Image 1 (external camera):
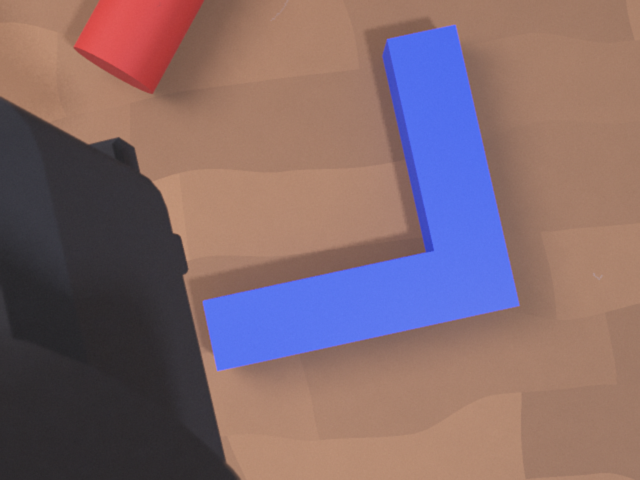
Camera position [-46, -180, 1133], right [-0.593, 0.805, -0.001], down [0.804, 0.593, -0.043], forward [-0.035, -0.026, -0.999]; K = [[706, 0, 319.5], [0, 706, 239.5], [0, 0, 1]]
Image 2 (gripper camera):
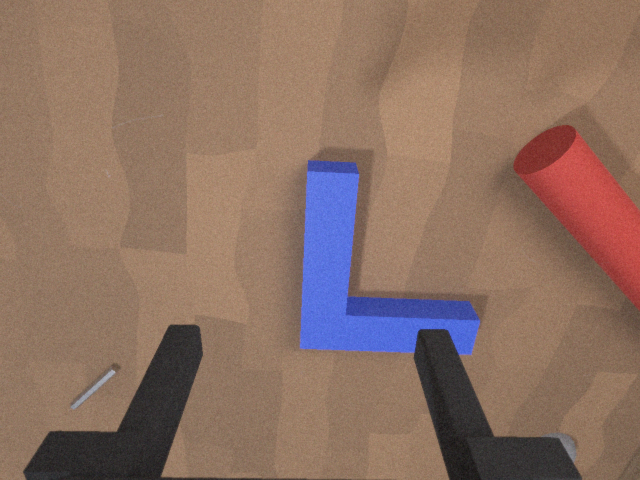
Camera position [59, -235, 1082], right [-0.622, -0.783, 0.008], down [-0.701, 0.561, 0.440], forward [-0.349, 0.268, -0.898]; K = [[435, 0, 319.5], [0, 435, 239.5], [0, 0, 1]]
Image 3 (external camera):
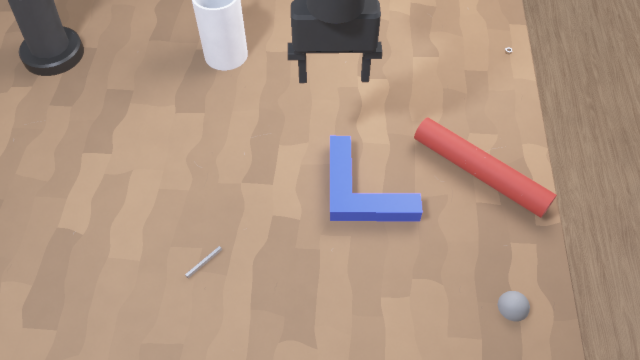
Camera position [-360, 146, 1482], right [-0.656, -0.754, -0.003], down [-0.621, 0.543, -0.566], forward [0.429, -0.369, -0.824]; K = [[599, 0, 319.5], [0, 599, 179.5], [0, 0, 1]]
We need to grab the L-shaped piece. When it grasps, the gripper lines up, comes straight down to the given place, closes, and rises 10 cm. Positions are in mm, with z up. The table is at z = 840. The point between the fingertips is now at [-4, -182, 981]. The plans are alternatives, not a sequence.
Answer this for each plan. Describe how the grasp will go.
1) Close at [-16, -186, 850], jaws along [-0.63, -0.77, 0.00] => It's held firmly, and lifts cleanly.
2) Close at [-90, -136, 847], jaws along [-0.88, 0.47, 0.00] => A finger hits the L-shaped piece on the way in.
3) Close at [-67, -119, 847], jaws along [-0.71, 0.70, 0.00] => A finger hits the L-shaped piece on the way in.
